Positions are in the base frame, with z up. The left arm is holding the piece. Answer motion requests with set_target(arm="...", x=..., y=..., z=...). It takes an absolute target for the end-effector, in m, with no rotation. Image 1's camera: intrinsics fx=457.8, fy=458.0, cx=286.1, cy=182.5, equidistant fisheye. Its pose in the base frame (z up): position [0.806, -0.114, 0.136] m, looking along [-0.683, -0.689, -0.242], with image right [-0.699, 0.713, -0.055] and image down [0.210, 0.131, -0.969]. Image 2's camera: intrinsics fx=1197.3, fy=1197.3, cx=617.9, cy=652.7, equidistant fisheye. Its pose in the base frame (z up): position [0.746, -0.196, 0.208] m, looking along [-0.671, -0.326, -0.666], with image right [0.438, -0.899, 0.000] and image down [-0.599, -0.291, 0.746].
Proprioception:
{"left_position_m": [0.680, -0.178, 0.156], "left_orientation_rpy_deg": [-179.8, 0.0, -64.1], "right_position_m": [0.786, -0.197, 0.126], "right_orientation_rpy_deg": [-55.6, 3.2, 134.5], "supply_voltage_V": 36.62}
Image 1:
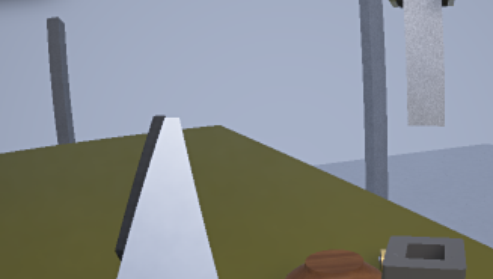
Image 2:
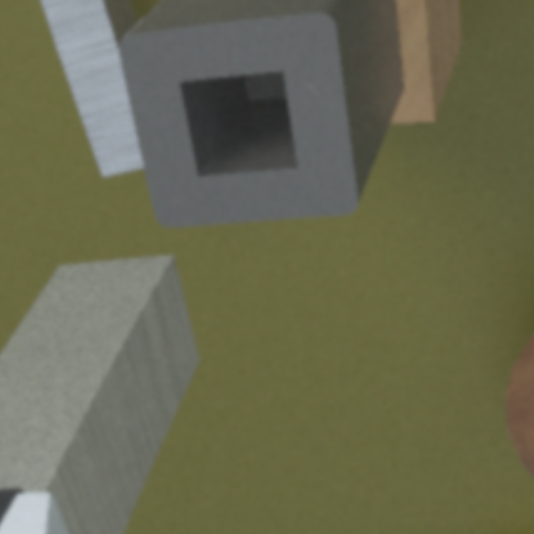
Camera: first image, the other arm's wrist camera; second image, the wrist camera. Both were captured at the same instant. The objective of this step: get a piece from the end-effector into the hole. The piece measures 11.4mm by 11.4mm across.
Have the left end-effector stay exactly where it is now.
set_target(arm="left", x=0.680, y=-0.178, z=0.156)
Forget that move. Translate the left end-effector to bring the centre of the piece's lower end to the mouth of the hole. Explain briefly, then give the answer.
Now at [0.680, -0.178, 0.156]
Move by [0.000, 0.001, -0.042]
x: 0.680 + 0.000 = 0.680
y: -0.178 + 0.001 = -0.177
z: 0.156 - 0.042 = 0.114
Answer: set_target(arm="left", x=0.680, y=-0.177, z=0.114)
